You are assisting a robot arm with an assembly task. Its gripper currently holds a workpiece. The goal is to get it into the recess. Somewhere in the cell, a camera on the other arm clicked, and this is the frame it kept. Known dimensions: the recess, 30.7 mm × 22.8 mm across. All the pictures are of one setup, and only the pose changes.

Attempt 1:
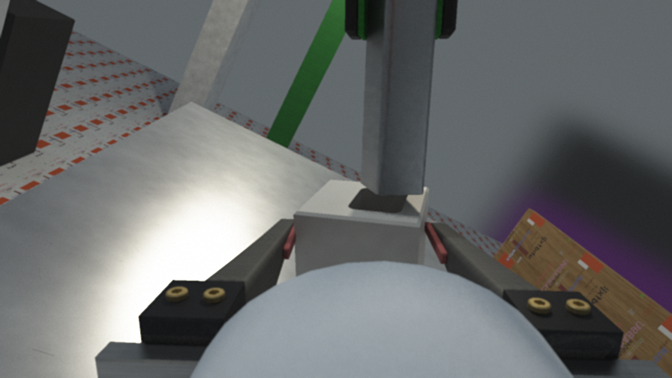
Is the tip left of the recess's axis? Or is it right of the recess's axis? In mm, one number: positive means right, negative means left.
4.5

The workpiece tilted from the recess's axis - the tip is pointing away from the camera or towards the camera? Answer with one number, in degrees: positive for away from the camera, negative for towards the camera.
-6.2

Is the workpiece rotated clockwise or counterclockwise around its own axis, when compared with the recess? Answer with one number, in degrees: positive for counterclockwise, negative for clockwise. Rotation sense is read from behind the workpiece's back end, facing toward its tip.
28.2

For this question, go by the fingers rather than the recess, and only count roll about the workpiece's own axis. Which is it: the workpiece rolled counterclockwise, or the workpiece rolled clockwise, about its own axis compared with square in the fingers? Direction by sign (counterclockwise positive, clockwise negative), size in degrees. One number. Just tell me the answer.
21.8

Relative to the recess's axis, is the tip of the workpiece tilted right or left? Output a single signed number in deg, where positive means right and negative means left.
-1.2
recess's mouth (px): (379, 199)
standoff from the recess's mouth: 5.4 mm

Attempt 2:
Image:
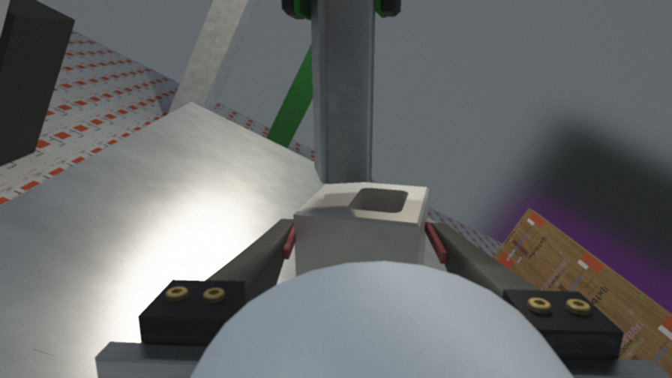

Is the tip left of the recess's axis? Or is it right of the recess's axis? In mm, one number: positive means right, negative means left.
-16.7

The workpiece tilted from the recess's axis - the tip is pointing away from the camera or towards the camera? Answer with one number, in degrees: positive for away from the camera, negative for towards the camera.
0.0

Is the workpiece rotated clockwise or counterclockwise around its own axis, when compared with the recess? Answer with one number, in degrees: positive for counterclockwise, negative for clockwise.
25.5

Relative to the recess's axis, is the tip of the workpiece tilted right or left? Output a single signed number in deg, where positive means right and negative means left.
0.0
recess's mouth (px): (379, 199)
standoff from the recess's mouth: 12.5 mm

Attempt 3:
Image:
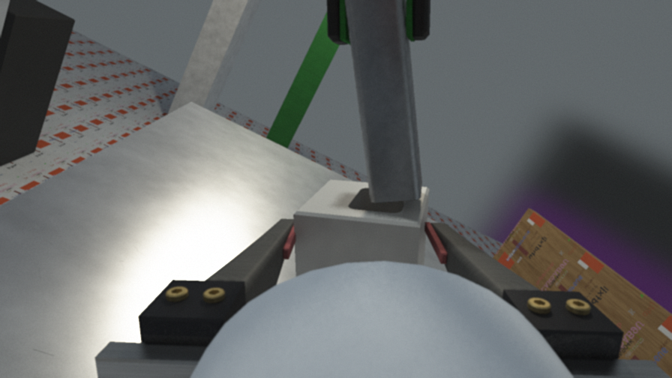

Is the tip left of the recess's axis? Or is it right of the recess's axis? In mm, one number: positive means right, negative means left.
7.6

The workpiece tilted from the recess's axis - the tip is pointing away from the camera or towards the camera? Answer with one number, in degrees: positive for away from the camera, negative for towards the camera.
-1.8

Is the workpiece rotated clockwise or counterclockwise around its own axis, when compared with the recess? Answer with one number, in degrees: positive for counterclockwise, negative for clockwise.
3.8

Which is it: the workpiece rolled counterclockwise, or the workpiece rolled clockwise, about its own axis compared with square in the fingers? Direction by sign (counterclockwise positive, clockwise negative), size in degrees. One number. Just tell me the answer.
3.7

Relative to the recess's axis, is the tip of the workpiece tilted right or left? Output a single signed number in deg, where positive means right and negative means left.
8.2
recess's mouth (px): (379, 199)
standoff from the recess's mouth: 4.3 mm

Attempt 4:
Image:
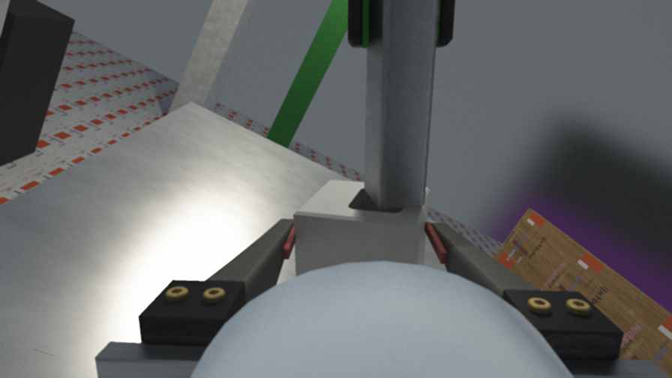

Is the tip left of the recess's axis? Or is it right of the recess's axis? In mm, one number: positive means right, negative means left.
5.7

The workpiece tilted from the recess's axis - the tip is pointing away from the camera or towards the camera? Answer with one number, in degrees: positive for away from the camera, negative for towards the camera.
1.2

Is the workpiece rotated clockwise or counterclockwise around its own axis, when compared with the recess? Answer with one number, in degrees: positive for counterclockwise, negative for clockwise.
25.9

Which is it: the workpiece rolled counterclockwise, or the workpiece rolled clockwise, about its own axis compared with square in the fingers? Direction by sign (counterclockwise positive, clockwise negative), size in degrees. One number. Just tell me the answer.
11.8

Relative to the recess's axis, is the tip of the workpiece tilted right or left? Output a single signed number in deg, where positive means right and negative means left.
-0.2
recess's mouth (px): (379, 199)
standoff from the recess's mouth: 1.5 mm

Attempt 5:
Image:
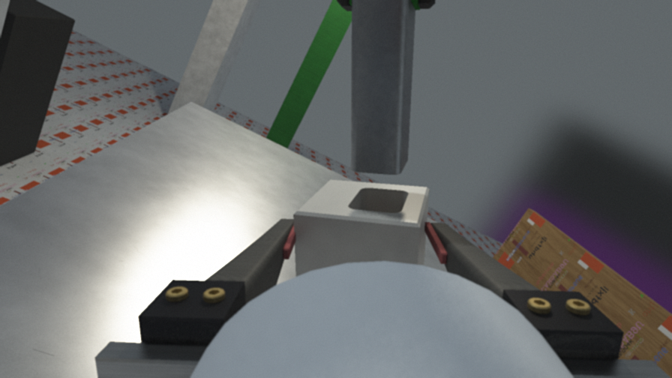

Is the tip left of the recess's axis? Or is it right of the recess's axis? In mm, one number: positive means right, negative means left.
0.0

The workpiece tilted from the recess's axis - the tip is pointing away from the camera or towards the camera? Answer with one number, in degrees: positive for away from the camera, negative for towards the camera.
0.0

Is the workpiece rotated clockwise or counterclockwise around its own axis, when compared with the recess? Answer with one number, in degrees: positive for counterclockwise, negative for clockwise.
0.0

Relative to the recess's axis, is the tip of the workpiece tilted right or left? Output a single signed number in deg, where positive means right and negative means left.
0.0
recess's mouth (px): (379, 199)
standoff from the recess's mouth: 15.6 mm

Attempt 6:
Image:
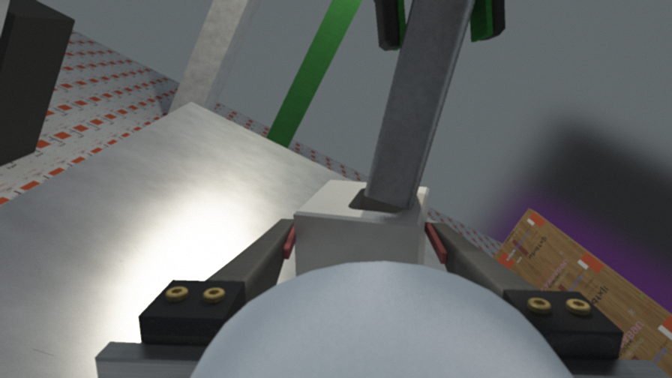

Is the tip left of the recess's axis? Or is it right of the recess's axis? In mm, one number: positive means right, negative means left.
5.3

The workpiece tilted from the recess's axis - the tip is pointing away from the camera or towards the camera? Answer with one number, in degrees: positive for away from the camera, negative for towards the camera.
2.3

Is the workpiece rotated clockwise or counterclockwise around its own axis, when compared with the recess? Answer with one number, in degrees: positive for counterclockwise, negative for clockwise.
0.2

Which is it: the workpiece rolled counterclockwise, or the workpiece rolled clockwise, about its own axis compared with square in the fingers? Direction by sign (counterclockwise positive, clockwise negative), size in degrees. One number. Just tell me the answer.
-23.4

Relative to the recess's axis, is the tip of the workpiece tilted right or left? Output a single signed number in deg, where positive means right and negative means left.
-12.3
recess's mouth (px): (379, 199)
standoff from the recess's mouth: 3.6 mm

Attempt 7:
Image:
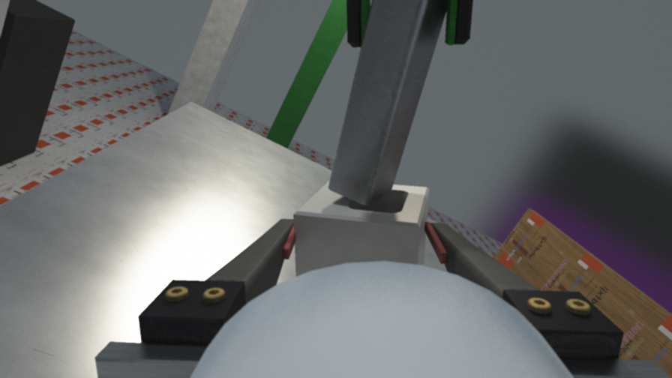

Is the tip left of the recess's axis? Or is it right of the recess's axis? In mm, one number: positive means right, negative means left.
-8.4

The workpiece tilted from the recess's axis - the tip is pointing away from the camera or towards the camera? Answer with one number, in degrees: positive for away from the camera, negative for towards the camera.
5.1

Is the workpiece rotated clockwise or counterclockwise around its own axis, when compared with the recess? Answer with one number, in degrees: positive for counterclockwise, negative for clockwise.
-13.7

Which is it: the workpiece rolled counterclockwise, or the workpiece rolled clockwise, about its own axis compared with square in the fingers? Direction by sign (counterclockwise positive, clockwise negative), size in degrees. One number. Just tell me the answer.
-21.2

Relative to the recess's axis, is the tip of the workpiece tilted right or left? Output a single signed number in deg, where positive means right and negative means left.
-13.4
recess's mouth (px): (379, 199)
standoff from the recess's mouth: 3.6 mm

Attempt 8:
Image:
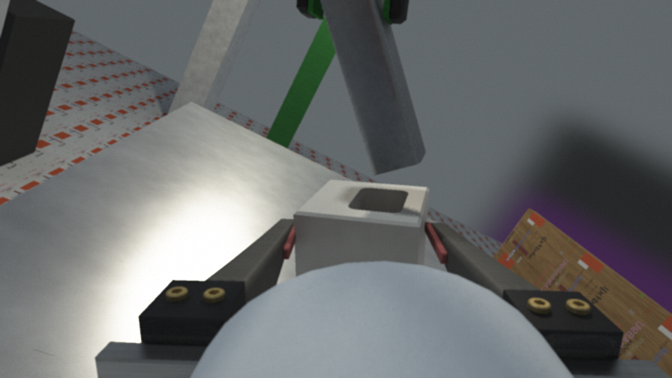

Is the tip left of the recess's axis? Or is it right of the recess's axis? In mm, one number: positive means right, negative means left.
8.6

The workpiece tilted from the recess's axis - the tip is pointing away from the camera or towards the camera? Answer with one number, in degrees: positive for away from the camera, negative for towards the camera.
-5.5

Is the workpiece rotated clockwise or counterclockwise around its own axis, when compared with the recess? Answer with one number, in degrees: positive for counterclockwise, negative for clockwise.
0.0

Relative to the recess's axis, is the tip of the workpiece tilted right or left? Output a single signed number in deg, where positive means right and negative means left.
18.2
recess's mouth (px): (379, 199)
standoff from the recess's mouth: 15.7 mm
